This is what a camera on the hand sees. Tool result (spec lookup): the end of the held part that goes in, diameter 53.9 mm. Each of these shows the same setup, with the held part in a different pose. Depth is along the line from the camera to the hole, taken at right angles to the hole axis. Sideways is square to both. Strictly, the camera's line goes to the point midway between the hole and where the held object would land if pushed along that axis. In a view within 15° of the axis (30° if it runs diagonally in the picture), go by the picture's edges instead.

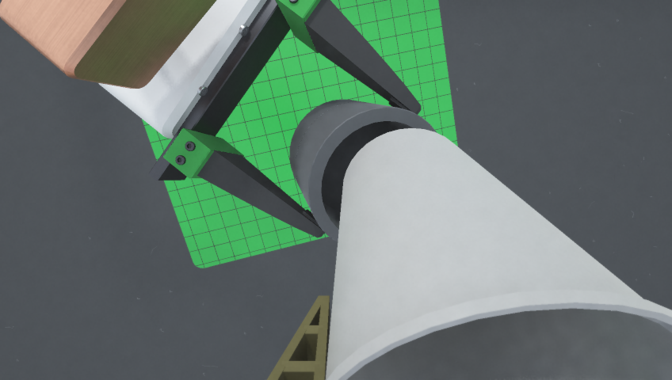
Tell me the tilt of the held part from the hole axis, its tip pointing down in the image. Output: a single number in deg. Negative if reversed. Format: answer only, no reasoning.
-16.7
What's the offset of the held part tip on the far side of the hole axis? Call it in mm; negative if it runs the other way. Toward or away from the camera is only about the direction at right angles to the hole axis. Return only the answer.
5.3
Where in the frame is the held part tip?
(404, 189)
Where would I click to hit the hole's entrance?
(382, 184)
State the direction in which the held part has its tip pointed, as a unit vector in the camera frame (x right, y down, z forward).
[0.00, -0.49, 0.87]

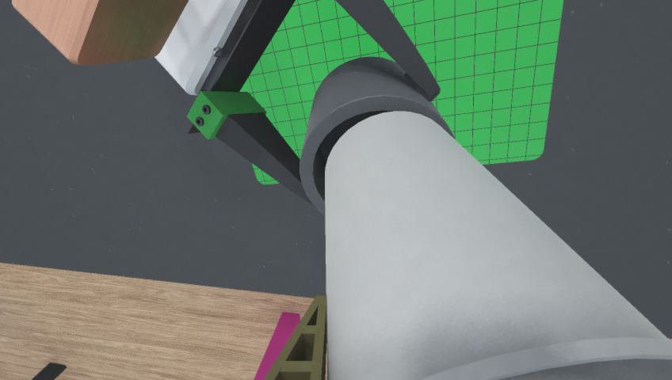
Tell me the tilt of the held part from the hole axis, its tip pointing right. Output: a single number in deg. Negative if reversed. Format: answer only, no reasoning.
-5.5
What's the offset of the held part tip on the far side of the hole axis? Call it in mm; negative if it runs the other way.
-1.7
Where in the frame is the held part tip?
(389, 173)
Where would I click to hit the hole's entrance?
(377, 173)
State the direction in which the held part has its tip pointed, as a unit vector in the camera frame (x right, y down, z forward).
[-0.10, -0.60, 0.79]

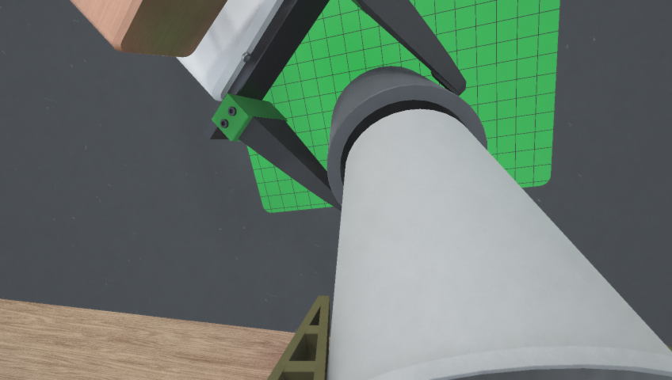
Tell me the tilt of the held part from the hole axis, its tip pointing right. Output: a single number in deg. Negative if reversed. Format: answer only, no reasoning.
4.6
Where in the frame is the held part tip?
(409, 171)
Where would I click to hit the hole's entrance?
(406, 167)
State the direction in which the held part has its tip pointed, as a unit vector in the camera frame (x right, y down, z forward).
[0.01, -0.61, 0.79]

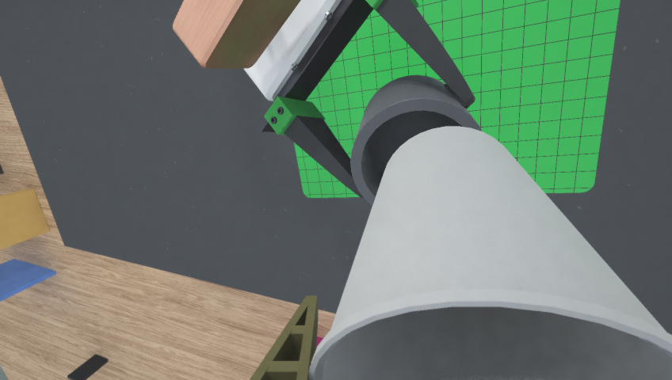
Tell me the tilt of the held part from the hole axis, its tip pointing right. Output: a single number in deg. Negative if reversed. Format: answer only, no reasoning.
3.2
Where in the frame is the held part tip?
(445, 188)
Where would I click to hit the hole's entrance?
(416, 166)
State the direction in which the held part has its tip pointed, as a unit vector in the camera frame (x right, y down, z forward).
[0.22, -0.50, 0.84]

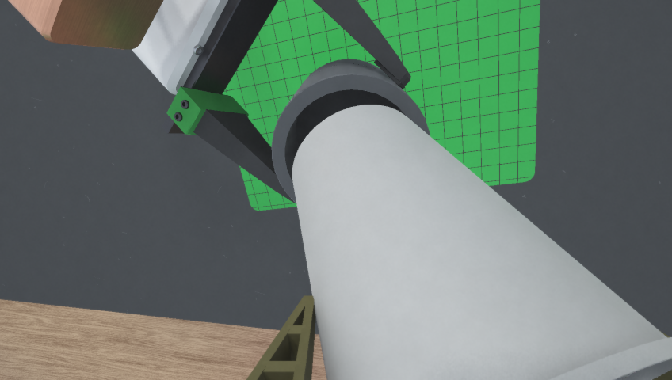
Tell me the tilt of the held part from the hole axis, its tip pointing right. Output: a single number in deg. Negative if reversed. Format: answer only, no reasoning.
-14.3
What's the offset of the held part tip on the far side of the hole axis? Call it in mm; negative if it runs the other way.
1.1
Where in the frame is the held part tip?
(359, 169)
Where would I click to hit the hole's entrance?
(351, 158)
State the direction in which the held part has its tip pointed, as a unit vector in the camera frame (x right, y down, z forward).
[-0.27, -0.63, 0.73]

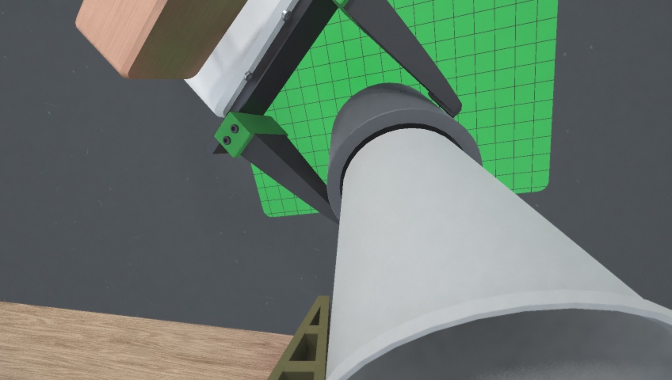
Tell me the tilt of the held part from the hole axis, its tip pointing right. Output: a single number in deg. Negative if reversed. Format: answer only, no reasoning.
0.0
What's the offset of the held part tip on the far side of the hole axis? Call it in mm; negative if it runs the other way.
0.0
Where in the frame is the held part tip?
(404, 189)
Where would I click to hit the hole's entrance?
(403, 186)
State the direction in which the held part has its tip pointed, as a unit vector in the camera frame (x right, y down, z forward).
[0.00, -0.49, 0.87]

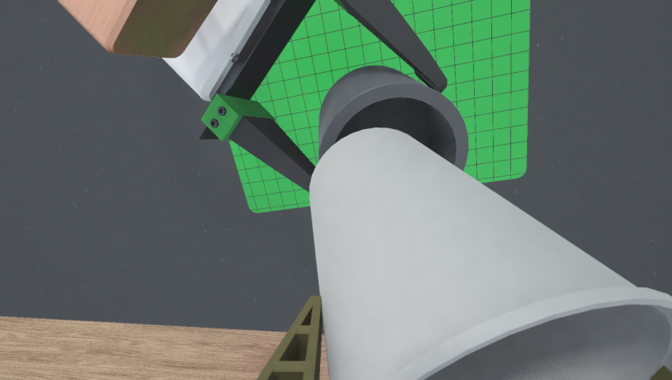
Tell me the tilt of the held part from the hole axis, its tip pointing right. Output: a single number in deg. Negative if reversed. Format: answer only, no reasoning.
-6.7
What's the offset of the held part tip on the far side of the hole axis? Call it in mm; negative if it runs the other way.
2.1
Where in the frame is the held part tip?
(372, 189)
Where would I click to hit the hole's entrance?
(393, 162)
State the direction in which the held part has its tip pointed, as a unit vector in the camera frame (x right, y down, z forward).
[-0.19, -0.49, 0.85]

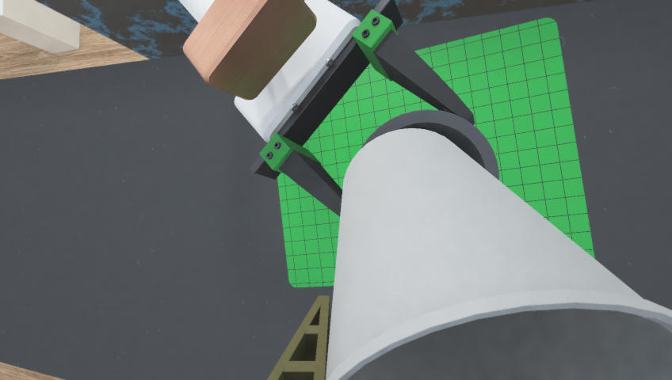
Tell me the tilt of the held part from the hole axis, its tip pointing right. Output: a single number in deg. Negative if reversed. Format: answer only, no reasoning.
-6.4
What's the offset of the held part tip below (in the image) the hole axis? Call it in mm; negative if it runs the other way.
0.8
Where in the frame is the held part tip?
(404, 189)
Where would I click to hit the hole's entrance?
(423, 183)
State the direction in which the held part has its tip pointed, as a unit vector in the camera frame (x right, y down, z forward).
[0.00, -0.49, 0.87]
